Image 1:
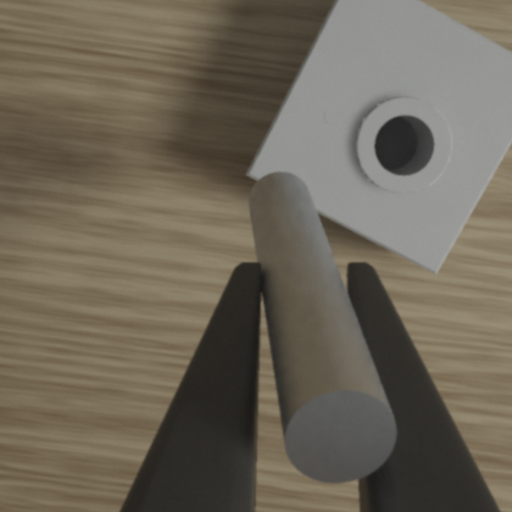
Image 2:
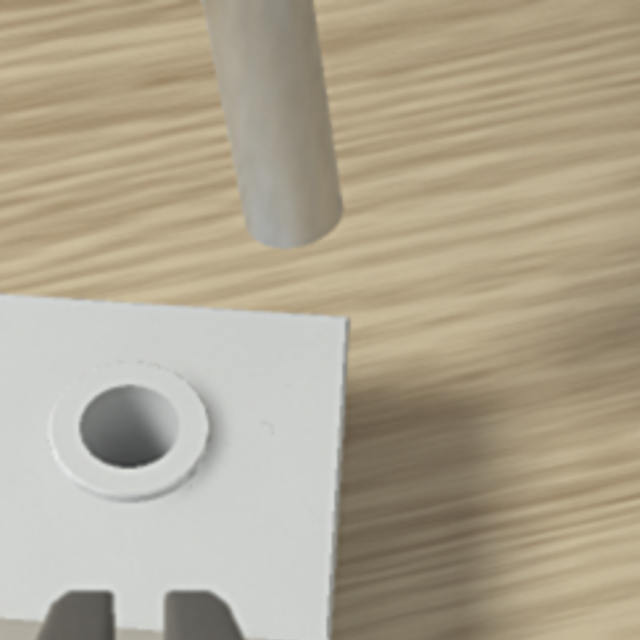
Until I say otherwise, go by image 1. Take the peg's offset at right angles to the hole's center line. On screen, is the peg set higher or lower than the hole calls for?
lower
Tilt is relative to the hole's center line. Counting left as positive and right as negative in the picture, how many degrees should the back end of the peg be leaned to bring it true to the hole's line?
5.5°
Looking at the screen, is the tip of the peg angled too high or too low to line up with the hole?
Too high
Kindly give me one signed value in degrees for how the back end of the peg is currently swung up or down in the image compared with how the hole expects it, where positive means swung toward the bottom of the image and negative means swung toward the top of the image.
+13.6°
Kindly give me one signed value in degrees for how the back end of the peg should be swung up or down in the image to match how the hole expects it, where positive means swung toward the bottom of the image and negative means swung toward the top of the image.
-13.6°
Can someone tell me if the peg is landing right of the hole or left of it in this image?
It's landing left of it.
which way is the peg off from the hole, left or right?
left
